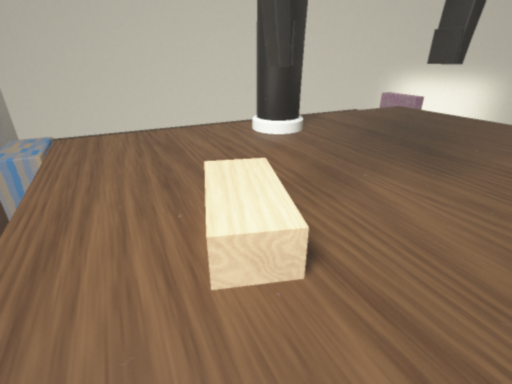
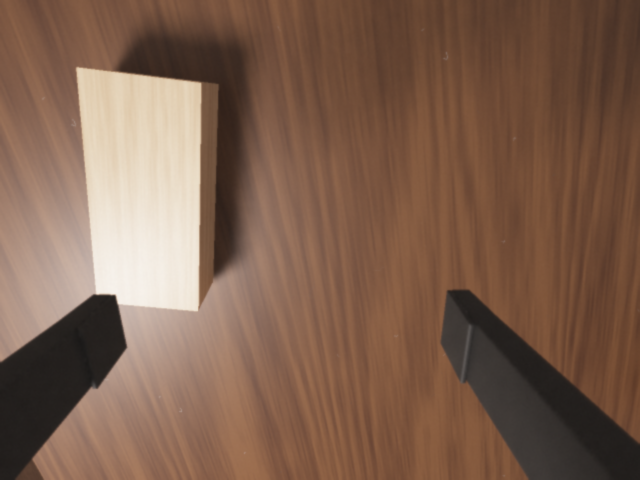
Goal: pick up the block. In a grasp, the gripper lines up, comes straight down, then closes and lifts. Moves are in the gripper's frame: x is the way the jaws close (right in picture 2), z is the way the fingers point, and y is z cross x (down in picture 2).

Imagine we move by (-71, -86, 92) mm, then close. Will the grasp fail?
Yes.

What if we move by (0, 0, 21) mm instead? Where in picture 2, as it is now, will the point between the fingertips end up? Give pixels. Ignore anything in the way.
(287, 289)

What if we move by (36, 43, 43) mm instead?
(369, 348)

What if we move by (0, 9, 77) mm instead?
(294, 255)

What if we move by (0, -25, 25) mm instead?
(286, 223)

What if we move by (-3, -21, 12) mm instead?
(276, 246)

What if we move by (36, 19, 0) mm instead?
(389, 363)

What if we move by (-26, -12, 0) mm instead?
(201, 288)
